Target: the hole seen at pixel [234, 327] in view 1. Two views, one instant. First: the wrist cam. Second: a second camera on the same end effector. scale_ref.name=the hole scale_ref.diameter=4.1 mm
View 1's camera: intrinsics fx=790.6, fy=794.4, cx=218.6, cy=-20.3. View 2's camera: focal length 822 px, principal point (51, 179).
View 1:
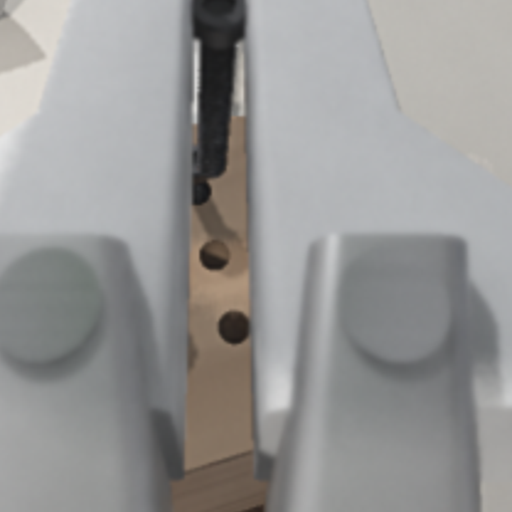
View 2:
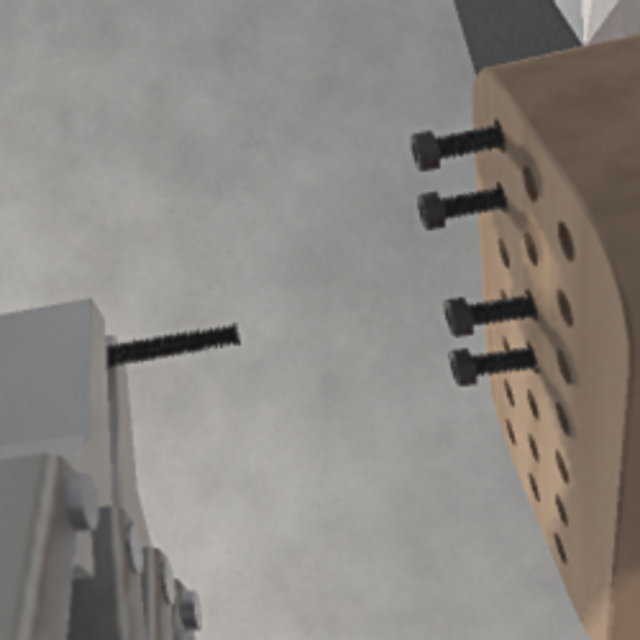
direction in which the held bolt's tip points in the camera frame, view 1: [-0.03, 0.63, 0.78]

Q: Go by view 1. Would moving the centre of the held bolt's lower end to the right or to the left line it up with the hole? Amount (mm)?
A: right, 2.6 mm

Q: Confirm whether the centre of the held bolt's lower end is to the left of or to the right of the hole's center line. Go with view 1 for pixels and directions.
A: left
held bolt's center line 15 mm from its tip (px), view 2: (117, 354)
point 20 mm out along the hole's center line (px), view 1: (236, 265)
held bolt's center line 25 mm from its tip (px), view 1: (219, 7)
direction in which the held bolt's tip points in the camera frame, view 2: [0.95, -0.22, -0.22]
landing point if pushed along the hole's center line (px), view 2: (546, 283)

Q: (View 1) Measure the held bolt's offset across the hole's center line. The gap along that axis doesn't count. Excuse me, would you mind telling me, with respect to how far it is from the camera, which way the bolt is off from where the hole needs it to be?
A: Too far from the camera

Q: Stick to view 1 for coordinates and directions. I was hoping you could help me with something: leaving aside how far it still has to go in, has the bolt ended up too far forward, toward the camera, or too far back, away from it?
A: back
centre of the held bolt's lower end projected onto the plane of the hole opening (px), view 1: (213, 290)
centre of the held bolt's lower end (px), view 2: (238, 333)

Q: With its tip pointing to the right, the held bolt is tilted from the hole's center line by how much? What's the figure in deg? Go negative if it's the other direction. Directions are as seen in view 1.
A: -2

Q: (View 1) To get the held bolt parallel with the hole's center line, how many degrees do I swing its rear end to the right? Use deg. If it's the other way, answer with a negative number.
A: -2
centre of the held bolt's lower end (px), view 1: (211, 165)
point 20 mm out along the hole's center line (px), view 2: (363, 338)

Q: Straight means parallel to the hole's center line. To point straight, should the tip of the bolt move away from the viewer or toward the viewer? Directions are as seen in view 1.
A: toward

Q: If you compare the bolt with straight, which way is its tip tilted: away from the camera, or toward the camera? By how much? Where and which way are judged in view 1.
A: Away from the camera, 2 degrees
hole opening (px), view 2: (564, 307)
